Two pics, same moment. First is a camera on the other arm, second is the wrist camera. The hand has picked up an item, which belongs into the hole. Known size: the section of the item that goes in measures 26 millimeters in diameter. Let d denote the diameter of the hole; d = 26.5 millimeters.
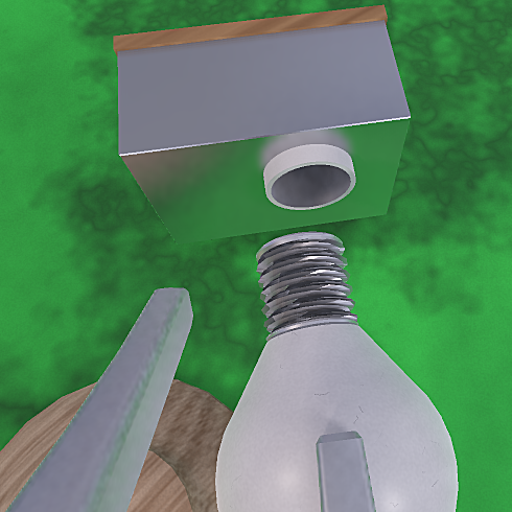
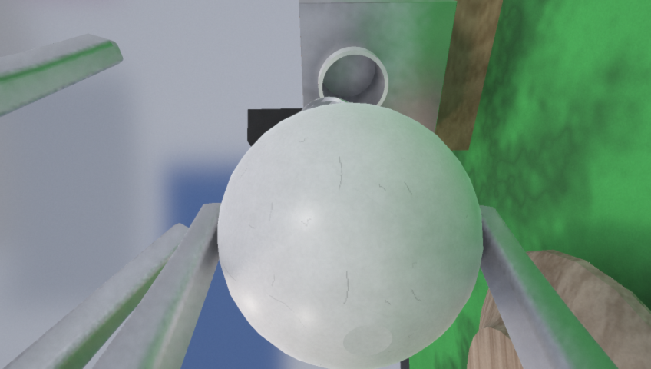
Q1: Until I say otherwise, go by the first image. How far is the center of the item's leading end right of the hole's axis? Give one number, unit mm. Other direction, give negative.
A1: -7
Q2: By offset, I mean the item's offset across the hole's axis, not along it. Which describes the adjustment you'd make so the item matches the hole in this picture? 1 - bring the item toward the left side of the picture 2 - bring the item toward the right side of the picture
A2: 2
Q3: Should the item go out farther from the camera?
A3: Yes
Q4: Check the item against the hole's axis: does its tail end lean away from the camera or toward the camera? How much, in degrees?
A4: 1° away
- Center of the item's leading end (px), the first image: (299, 249)
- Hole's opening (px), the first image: (311, 187)
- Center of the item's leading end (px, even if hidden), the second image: (328, 128)
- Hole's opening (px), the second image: (353, 86)
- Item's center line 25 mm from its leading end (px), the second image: (334, 160)
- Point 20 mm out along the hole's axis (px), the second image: (359, 103)
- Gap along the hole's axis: 27 mm
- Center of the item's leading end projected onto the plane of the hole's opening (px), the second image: (325, 103)
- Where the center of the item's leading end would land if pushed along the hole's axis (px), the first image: (287, 170)
